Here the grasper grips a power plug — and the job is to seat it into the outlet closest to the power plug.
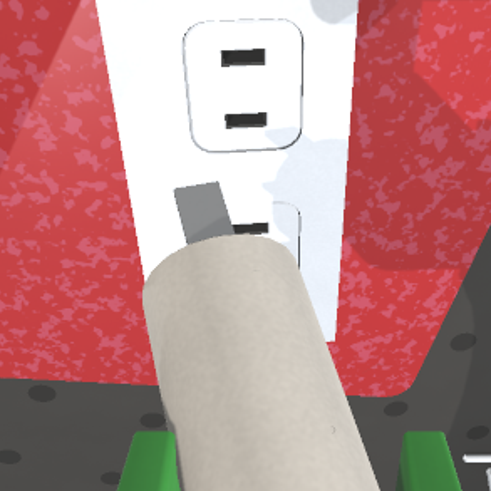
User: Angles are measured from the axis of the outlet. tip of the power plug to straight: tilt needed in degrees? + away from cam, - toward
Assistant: +8°
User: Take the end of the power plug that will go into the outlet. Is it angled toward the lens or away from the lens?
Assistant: Toward the lens
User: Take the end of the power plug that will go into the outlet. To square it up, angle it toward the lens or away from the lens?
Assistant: Away from the lens
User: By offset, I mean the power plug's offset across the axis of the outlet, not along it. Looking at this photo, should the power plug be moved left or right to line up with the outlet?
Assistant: It should be moved right.
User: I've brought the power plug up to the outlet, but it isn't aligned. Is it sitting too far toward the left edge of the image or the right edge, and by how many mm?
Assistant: The left edge, 9.1 mm
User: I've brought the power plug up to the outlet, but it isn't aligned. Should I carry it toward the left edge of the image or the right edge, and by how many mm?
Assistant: The right edge, 9.1 mm
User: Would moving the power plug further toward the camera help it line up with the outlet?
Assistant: No
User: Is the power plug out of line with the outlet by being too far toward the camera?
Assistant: Yes
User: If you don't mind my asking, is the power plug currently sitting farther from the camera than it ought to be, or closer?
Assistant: closer
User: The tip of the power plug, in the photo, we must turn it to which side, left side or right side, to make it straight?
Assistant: right
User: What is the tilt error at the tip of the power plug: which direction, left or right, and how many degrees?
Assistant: Left, 9°
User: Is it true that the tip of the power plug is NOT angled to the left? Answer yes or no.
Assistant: no
